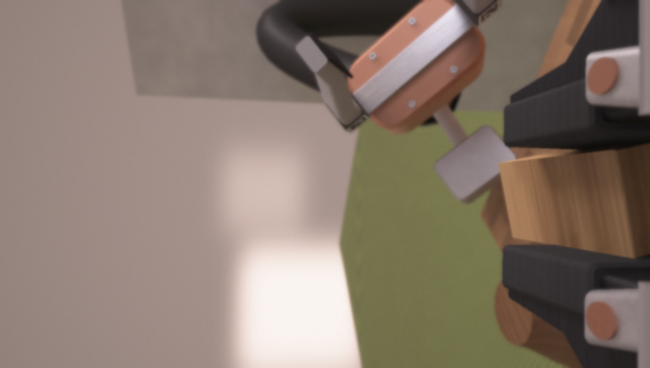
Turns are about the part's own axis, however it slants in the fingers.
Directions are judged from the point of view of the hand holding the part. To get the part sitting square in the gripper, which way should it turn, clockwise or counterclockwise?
clockwise

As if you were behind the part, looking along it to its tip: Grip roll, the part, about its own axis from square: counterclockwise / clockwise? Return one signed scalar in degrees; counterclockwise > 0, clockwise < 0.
+12

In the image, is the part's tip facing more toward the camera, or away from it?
away

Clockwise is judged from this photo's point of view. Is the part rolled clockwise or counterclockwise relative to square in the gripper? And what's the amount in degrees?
counterclockwise, 12°

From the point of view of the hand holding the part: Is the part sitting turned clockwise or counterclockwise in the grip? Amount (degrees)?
counterclockwise, 12°
